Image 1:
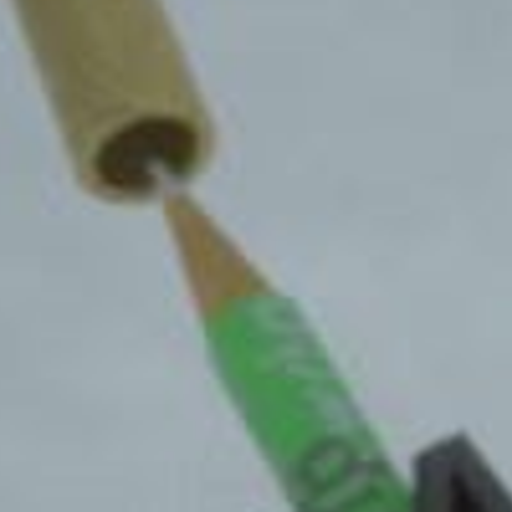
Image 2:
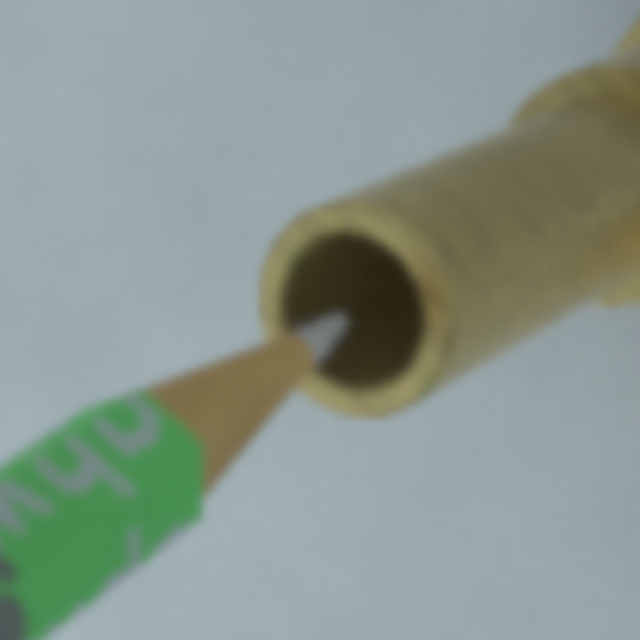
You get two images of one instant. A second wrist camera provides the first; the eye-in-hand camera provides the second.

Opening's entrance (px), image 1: (147, 157)
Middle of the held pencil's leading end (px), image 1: (154, 164)
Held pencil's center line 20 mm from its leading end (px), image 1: (243, 317)
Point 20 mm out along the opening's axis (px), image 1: (214, 325)
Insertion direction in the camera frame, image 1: [-0.35, -0.82, 0.45]
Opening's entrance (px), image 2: (349, 313)
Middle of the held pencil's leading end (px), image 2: (339, 322)
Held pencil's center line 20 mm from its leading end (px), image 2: (155, 454)
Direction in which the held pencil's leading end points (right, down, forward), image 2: [0.63, -0.45, 0.63]
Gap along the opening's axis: 1.1 mm
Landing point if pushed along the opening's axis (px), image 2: (348, 318)
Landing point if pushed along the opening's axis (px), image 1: (151, 155)

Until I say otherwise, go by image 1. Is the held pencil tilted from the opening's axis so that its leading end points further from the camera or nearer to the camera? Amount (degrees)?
Further, 2 degrees

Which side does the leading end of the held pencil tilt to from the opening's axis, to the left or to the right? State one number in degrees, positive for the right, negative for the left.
-7

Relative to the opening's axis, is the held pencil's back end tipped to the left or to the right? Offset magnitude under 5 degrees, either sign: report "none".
Right

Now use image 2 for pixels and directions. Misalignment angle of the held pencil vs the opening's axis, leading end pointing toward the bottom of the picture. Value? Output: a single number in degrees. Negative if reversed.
-6

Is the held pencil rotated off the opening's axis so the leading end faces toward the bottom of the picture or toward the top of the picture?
Up
